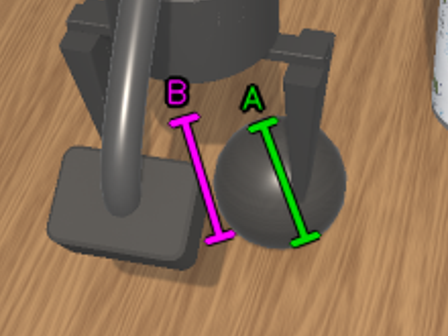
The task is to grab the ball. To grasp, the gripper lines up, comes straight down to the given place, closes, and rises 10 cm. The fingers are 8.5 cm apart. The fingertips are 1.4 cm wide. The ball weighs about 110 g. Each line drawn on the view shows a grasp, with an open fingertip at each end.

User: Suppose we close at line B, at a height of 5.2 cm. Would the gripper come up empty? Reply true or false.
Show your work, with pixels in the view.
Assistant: Open fingertips: [184, 120] and [219, 237]
Way in: clear.
Between the pads: nothing. They close 0.4 cm to the side of it.
Answer: true
